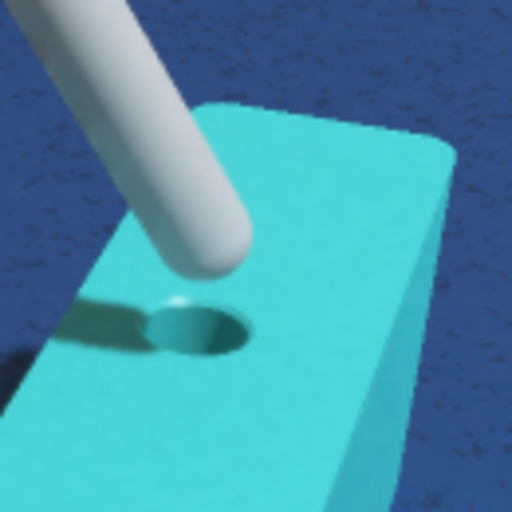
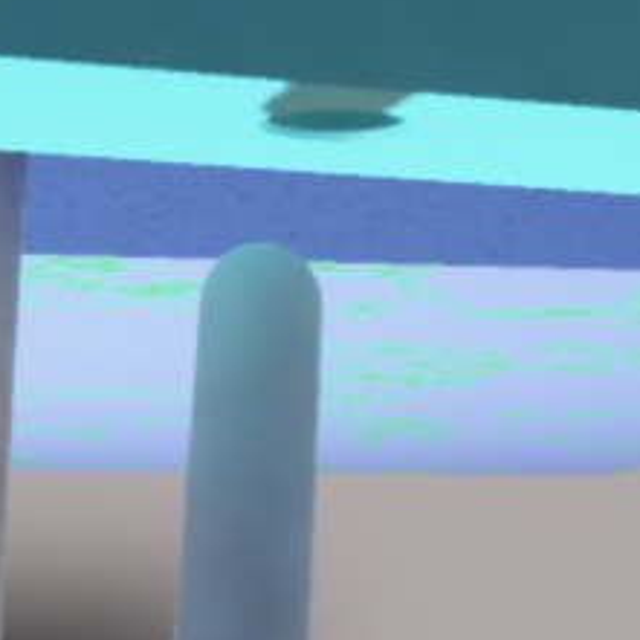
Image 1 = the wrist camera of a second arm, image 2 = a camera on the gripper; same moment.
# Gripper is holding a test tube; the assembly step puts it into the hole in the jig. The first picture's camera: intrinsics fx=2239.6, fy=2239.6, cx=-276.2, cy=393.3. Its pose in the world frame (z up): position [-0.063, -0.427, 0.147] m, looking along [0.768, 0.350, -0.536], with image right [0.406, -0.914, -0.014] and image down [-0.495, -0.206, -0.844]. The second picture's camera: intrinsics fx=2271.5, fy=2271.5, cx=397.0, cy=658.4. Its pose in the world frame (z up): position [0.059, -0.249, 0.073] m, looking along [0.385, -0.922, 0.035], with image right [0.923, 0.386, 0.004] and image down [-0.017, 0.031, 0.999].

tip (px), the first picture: (223, 269)
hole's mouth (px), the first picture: (195, 326)
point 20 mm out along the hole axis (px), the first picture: (217, 127)
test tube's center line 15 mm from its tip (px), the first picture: (146, 139)
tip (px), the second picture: (264, 258)
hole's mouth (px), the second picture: (336, 126)
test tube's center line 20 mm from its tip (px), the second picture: (249, 504)
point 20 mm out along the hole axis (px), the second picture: (338, 423)
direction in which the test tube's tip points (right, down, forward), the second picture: [0.02, -0.87, 0.49]
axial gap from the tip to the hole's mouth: 9 mm
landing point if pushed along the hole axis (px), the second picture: (263, 128)
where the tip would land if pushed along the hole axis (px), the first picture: (213, 354)
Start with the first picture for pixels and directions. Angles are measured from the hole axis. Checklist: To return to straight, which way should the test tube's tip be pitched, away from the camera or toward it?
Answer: The tip should be pitched 9° toward the camera.
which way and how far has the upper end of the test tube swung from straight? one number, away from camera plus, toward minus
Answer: -9°
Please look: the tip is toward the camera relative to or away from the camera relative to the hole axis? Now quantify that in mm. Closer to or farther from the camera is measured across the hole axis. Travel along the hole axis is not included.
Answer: toward, 5 mm
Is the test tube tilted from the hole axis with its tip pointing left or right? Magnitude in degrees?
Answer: right, 31°
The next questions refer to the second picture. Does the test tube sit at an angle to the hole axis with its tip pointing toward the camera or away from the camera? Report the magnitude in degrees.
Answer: away, 32°
